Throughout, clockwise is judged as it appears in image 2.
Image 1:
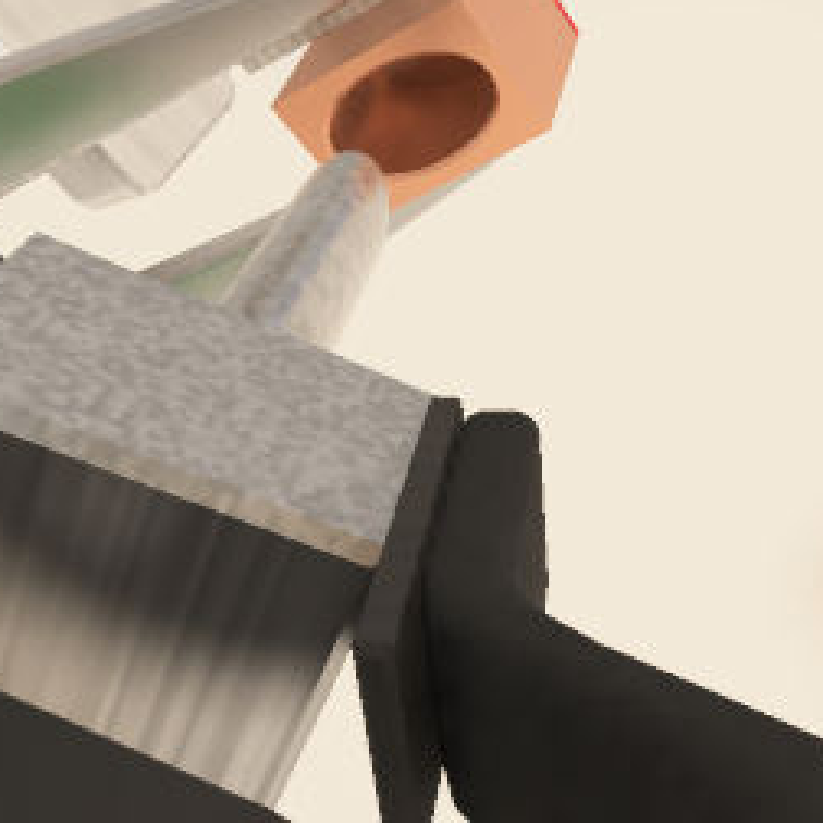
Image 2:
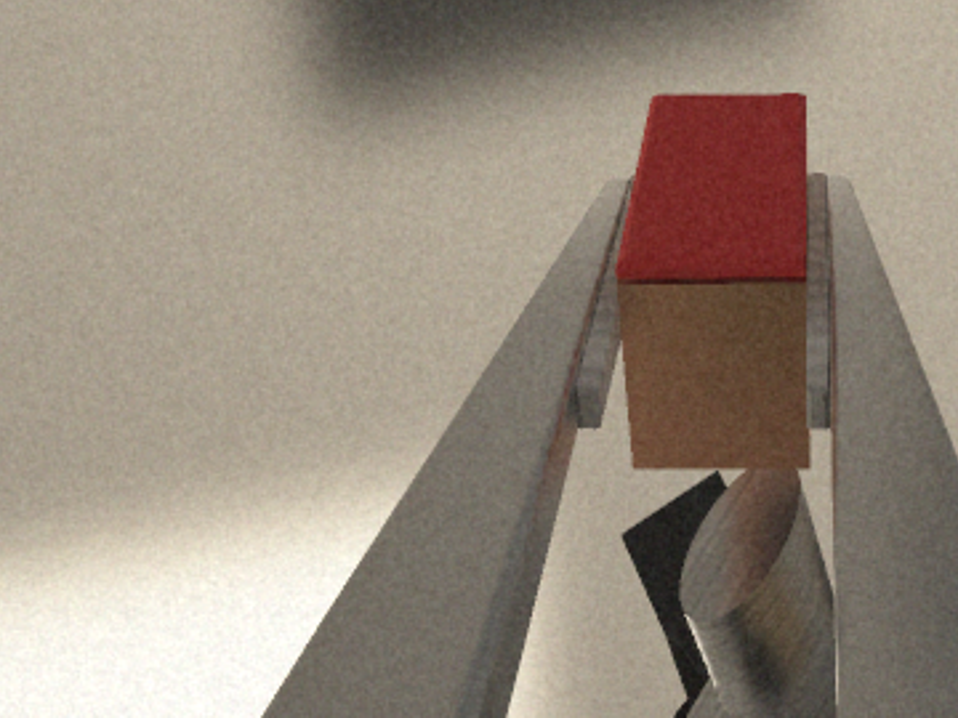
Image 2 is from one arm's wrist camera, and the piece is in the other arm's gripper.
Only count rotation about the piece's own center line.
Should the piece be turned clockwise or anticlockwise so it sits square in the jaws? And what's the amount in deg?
Clockwise, 26°
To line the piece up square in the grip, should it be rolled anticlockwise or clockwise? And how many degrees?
Clockwise, 26°
